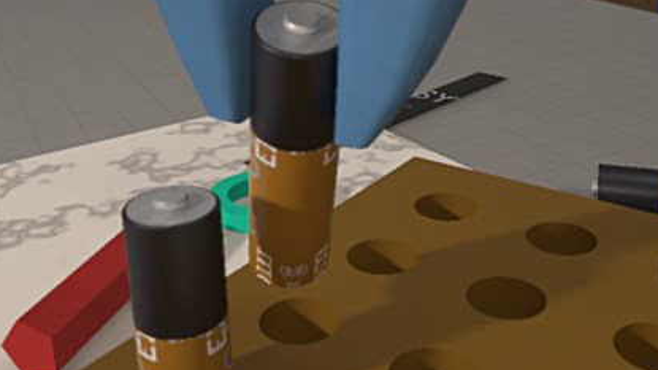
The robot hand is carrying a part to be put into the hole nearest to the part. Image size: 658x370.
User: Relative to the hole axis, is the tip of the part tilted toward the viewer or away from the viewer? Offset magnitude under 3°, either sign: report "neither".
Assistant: Away

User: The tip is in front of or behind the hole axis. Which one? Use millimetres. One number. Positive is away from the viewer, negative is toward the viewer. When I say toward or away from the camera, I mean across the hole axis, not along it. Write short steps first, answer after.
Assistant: Tip at [288, 256], hole at [299, 320]
Gap along the axis ≈ 13.2 mm
Pushed straight in, it lands at [291, 320]
Its miss has a component of 0.0 px toward the viewer
Scale that way ≈ 3.15 px/mm
Offset = 0.0 / 3.15 = 0.0 mm
Answer: 0.0

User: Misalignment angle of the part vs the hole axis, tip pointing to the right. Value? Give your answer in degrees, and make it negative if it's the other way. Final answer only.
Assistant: -4

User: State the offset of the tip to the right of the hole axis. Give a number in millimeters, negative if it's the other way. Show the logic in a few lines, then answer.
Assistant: Tip at [288, 256], hole at [299, 320]
Gap along the axis ≈ 13.2 mm
Pushed straight in, it lands at [291, 320]
Its miss has a component of 7.9 px to the left
Scale that way ≈ 5.46 px/mm
Offset = 7.9 / 5.46 = 1.4 mm
Answer: -1.4
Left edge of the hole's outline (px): [258, 322]
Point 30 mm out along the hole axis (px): [292, 168]
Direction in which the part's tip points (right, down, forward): [-0.06, 0.79, 0.61]
